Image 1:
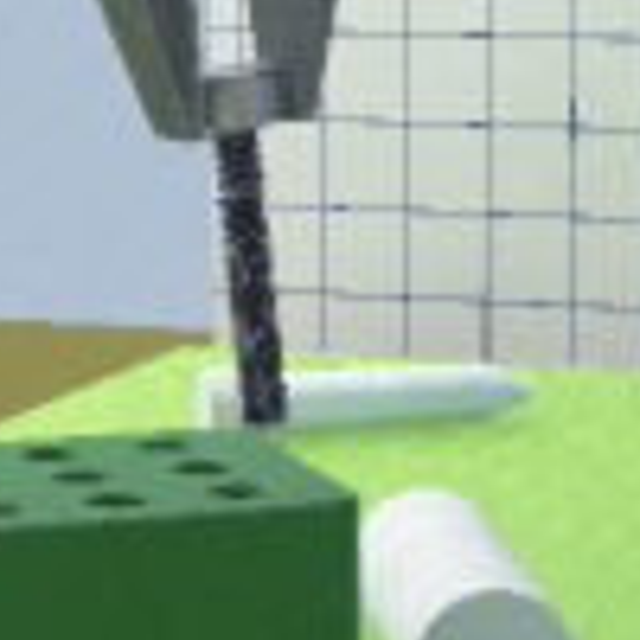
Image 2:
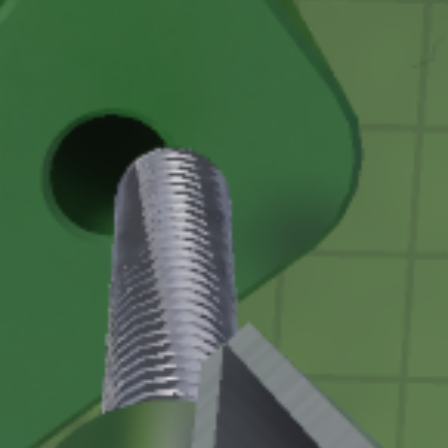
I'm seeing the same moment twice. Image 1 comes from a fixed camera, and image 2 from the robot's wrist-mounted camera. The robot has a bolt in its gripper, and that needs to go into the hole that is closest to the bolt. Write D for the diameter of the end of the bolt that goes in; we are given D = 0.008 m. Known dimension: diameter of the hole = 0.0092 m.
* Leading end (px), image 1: (265, 422)
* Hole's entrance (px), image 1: (239, 491)
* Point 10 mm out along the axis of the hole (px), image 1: (238, 426)
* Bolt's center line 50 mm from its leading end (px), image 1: (231, 96)
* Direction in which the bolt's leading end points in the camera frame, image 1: [0.10, 0.95, 0.30]
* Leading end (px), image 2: (173, 198)
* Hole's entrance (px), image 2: (112, 177)
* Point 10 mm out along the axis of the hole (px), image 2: (119, 219)
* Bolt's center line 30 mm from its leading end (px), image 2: (171, 394)
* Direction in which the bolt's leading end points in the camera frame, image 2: [0.01, -0.25, 0.97]
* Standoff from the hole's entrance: 11 mm
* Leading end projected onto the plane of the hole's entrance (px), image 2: (163, 155)
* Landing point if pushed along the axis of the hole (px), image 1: (266, 490)
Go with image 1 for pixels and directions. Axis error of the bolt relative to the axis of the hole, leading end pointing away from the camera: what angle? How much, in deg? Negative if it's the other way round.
3
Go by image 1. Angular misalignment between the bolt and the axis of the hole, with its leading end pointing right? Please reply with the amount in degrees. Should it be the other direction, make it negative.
5
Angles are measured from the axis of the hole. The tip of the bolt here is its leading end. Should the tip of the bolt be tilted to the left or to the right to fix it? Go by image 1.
The tip should be tilted to the left.
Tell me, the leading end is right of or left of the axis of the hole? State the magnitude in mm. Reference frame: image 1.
Right, 4 mm
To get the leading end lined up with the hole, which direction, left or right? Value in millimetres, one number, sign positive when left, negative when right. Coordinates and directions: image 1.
4
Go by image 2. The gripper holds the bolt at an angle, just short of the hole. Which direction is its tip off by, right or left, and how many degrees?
Right, 5 degrees
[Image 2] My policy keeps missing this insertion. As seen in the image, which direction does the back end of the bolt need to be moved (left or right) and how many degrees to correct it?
Right, 5 degrees
